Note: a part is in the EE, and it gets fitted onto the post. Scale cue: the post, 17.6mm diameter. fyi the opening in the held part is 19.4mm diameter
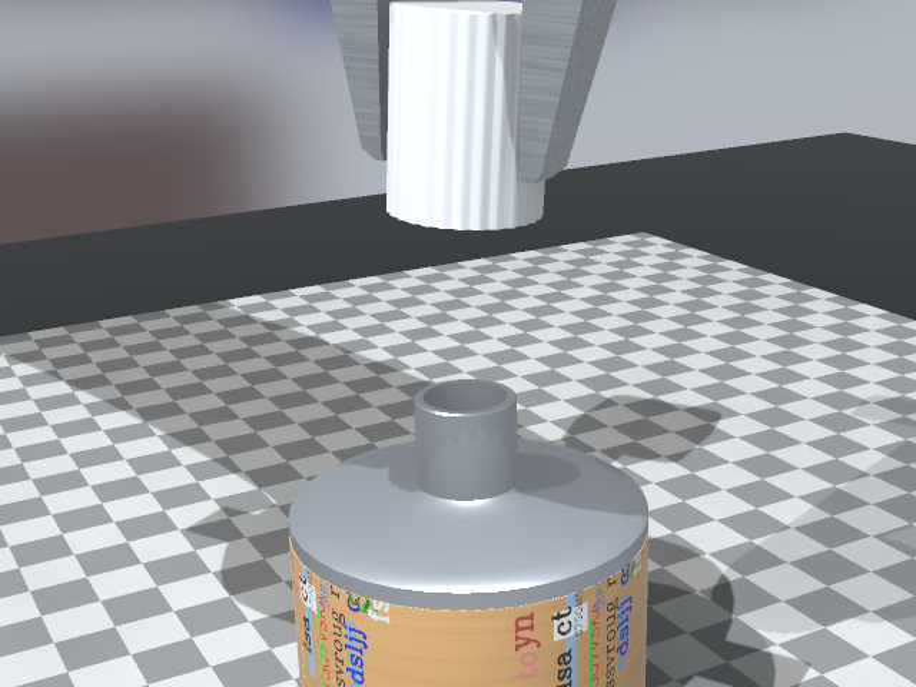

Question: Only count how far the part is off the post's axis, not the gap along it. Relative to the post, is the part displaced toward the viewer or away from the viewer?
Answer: Toward the viewer

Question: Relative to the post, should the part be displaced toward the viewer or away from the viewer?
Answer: Away from the viewer

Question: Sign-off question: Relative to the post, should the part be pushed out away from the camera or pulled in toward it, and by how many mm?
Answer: Out away from the camera, 4.3 mm

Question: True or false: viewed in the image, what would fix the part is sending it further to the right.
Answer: False

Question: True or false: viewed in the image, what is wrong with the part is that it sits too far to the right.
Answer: True

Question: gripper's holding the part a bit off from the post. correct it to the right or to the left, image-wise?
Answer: to the left

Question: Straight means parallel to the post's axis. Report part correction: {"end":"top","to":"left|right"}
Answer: {"end":"top","to":"left"}
